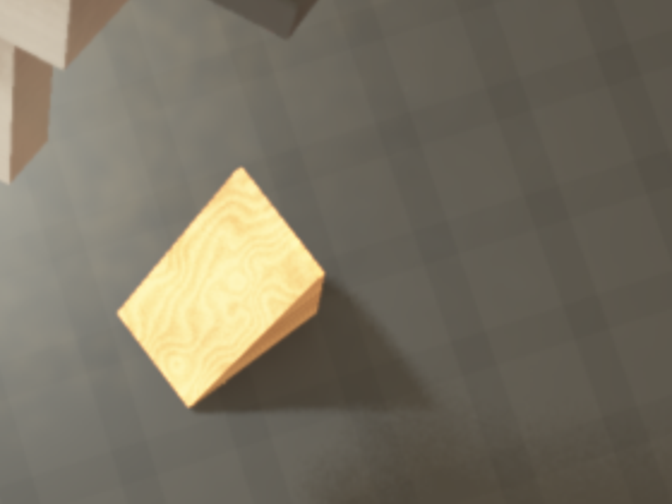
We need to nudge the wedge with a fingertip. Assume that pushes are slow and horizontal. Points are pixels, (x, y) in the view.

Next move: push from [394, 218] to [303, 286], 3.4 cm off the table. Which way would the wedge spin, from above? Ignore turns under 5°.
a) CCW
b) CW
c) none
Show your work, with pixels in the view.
In the view, it goes mostly left.
The center of mass is at [234, 287]. Projected to the push's height, it's at [232, 270].
The push's line passes below the center of mass.
Pushing left, below the center of mass, turns it clockwise.
Answer: b
